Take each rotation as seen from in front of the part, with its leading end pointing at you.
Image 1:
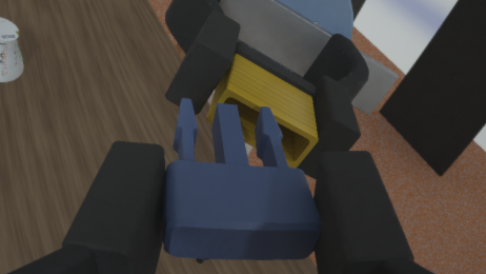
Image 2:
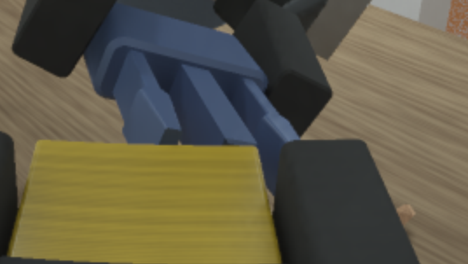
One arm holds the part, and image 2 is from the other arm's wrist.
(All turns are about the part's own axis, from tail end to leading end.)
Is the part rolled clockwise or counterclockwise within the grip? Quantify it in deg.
10° counterclockwise
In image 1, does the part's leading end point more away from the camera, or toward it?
away
